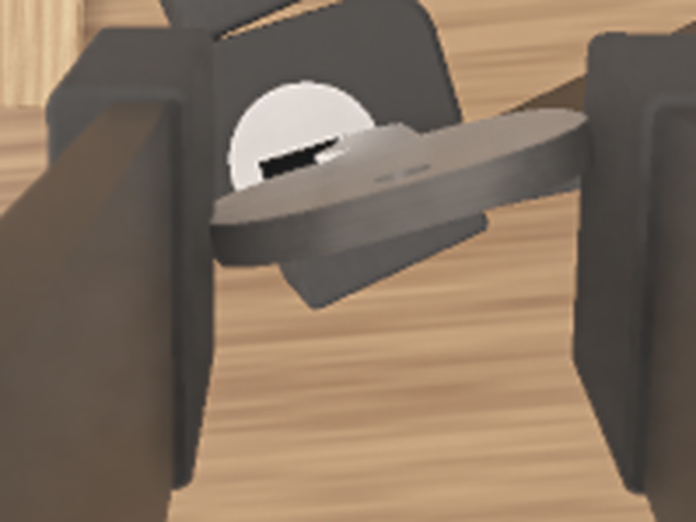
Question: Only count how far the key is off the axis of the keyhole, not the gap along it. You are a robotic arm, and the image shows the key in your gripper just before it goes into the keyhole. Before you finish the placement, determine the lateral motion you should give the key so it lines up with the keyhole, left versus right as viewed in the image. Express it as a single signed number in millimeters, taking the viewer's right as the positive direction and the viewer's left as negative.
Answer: -4.6 mm
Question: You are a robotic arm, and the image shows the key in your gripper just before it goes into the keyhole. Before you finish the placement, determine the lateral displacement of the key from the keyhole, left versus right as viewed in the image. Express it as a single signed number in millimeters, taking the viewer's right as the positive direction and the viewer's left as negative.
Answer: +4.6 mm
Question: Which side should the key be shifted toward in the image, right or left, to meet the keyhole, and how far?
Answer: Left, 4.6 mm
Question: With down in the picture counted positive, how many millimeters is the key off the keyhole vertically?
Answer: -1.8 mm
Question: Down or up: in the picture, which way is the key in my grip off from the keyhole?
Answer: up
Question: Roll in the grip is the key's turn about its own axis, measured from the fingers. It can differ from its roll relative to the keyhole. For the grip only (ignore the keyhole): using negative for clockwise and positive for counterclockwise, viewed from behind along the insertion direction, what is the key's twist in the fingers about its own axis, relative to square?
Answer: 16.1°
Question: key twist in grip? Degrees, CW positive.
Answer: -16.1°
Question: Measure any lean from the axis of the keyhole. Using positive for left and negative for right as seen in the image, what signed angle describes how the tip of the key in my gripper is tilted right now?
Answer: 1.7°
